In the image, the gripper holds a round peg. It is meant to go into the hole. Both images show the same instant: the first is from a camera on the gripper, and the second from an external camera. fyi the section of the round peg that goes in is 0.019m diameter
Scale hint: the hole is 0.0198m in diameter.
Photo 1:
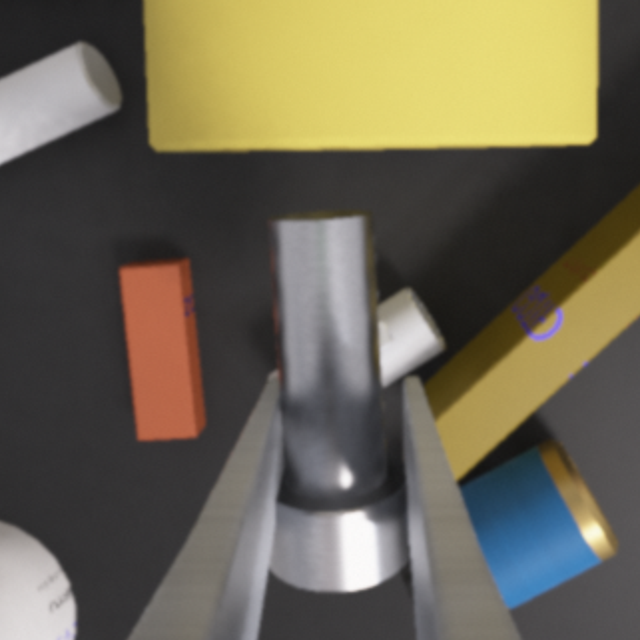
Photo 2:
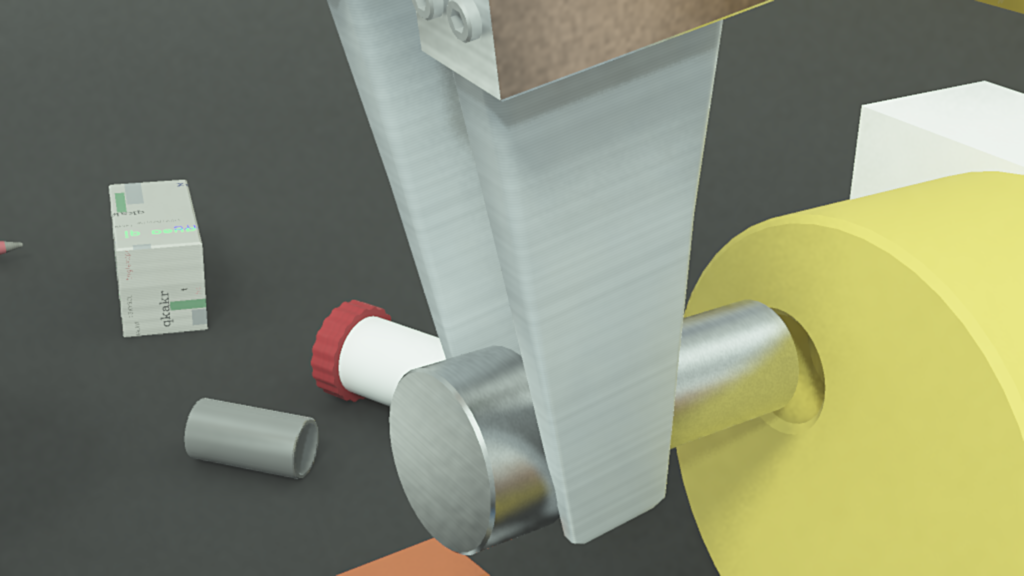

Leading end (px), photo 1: [320, 215]
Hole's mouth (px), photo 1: [290, 148]
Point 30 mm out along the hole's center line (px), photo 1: [294, 301]
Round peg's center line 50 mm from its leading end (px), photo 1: [336, 482]
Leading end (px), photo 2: [757, 355]
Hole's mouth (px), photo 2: [779, 371]
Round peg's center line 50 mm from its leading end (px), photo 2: [509, 438]
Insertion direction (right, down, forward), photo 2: [0.84, -0.21, 0.50]
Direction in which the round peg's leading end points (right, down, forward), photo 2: [0.82, -0.22, 0.53]
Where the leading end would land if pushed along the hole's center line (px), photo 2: [812, 339]
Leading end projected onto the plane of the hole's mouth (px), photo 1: [319, 147]

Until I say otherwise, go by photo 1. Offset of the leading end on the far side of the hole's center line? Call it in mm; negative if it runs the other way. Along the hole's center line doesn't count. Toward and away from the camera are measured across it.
-10.2

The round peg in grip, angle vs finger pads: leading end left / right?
Left

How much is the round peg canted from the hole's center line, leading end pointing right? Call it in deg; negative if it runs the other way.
-2

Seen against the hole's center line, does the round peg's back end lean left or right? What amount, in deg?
Right, 2°

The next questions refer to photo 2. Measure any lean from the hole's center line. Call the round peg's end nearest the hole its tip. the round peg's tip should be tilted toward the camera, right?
yes

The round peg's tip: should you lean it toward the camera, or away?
toward

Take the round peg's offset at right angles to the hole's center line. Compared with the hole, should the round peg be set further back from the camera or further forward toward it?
Further back

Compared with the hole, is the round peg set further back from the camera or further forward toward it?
Further forward
